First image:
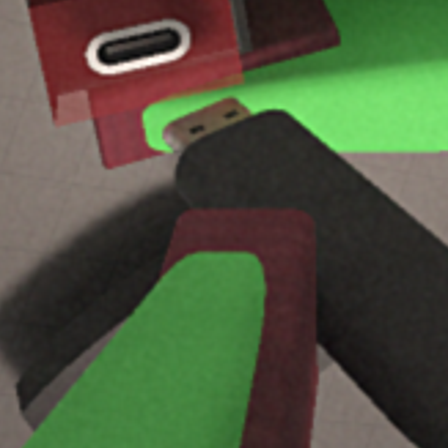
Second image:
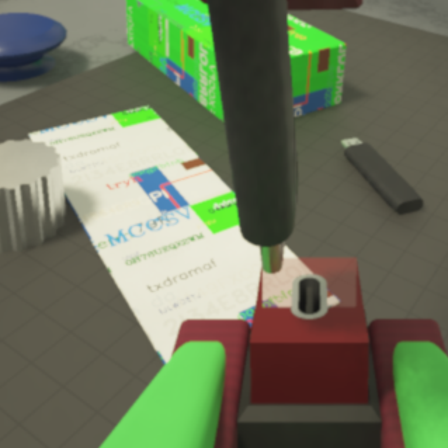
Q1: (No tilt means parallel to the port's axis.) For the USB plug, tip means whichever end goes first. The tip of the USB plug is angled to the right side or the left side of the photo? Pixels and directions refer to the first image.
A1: It is angled to the left side.
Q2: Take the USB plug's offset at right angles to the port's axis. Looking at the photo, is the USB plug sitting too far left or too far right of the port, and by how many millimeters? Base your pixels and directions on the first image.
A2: Too far right, 5.5 mm
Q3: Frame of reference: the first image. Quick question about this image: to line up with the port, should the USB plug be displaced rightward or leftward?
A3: It should be displaced leftward.
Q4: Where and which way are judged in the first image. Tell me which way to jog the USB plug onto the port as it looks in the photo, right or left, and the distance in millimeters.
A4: Left, 5.5 millimeters
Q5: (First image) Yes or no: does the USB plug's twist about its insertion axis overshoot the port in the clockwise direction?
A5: Yes
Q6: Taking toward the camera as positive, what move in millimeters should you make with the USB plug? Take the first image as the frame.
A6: 3.5 mm
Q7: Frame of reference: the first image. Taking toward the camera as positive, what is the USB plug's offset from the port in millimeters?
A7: -3.5 mm
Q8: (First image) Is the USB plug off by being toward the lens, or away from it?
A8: Away from the lens, 3.5 mm.
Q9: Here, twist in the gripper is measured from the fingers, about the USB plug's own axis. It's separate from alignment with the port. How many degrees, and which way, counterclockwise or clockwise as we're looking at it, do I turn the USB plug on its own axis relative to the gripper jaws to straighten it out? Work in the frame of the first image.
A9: 5 degrees clockwise
